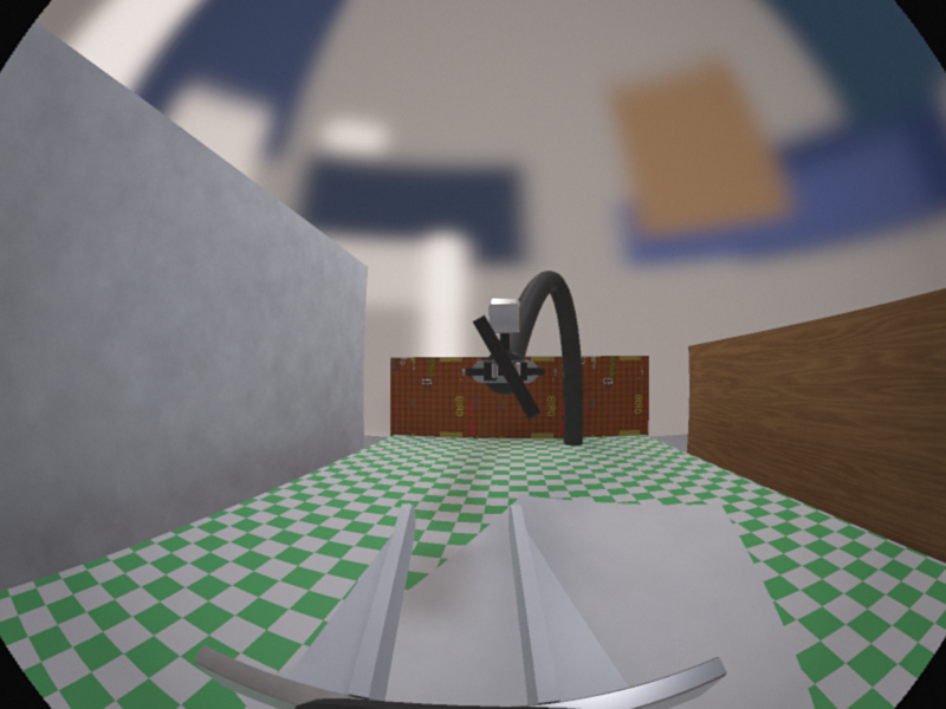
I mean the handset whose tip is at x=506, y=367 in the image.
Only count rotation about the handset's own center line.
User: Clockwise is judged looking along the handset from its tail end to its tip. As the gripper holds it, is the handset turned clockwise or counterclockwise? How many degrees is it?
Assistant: 30° clockwise
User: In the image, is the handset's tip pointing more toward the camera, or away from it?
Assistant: toward
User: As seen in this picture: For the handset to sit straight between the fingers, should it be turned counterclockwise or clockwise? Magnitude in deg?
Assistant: 30° clockwise
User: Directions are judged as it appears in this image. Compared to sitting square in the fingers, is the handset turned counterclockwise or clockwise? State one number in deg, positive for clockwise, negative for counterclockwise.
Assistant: -30
